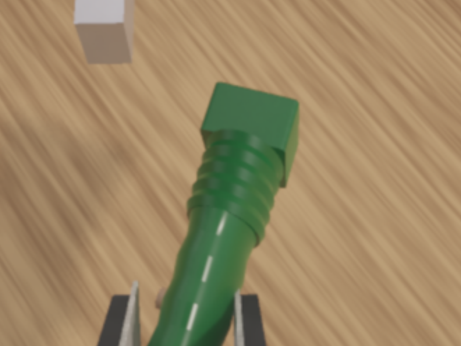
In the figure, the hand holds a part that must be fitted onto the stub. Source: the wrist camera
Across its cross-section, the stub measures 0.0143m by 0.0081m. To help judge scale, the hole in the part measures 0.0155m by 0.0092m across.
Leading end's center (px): (259, 114)
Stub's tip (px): (104, 44)
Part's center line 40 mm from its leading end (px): (196, 315)
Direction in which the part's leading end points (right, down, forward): [0.31, -0.90, 0.32]
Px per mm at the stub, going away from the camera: 2.9
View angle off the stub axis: 61°
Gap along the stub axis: 4.8 mm
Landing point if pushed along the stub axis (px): (258, 91)
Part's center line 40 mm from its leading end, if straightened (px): (267, 325)
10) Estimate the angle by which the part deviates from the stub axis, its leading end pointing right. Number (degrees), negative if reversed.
18
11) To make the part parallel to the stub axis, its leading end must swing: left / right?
Left
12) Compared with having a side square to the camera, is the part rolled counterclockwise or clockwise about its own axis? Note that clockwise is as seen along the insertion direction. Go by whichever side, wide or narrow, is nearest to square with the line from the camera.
Counterclockwise
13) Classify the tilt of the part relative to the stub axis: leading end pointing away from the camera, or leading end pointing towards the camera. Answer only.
Towards
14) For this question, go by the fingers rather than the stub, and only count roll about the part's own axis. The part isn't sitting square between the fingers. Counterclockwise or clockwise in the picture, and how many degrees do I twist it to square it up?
Clockwise, 6°
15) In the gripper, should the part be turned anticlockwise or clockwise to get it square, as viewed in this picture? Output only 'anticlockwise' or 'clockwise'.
clockwise
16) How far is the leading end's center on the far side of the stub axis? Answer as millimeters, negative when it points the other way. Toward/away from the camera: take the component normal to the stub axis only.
18.6
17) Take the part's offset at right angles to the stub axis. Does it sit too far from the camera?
Yes.
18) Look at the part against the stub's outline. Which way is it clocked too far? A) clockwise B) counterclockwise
B
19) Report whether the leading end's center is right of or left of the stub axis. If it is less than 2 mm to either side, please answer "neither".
Right
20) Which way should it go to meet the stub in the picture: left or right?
Left
